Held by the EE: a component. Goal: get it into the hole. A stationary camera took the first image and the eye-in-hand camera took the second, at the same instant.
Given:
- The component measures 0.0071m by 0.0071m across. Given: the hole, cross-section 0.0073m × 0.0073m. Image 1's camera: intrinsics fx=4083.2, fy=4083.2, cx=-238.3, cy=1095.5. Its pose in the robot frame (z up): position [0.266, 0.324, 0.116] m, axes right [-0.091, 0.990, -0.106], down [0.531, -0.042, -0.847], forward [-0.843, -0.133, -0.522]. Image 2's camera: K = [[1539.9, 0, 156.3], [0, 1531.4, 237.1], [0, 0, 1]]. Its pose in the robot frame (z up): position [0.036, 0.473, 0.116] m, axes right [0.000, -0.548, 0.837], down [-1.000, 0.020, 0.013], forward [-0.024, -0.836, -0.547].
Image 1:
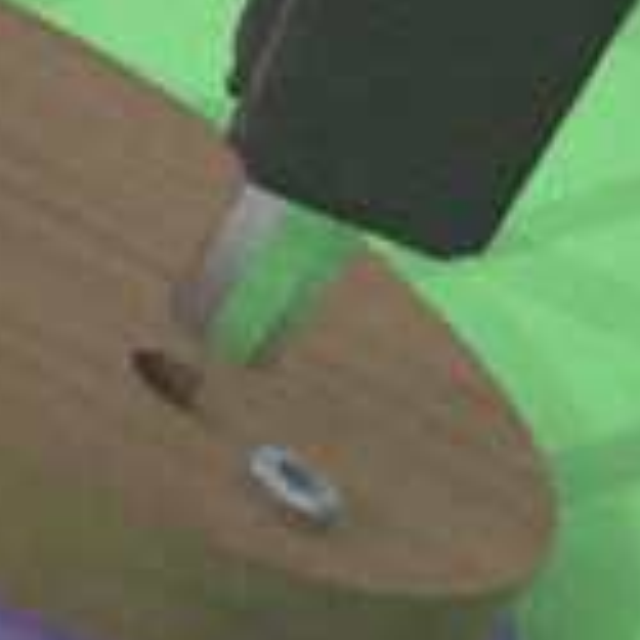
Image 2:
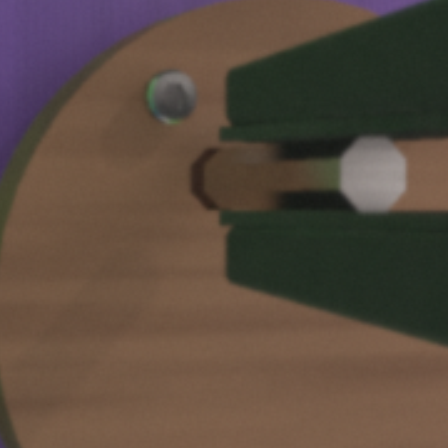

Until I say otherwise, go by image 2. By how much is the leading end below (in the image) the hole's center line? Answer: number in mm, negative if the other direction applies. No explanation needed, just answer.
0.0
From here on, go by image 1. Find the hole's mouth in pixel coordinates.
(185, 387)
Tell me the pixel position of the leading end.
(219, 335)
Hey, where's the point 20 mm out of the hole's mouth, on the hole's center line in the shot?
(369, 100)
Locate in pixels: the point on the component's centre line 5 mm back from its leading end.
(264, 264)
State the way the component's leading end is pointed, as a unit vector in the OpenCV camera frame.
[-0.47, 0.72, 0.51]
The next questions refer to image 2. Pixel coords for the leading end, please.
(232, 178)
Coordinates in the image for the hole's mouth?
(218, 178)
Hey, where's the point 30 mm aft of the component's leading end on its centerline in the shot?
(367, 174)
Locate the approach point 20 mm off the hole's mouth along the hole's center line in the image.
(299, 176)
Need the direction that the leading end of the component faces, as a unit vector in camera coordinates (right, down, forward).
[-0.39, -0.02, 0.92]
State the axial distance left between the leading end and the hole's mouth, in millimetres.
3.8 mm
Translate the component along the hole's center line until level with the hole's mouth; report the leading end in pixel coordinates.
(218, 178)
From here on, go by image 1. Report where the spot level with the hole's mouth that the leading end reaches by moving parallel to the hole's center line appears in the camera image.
(185, 387)
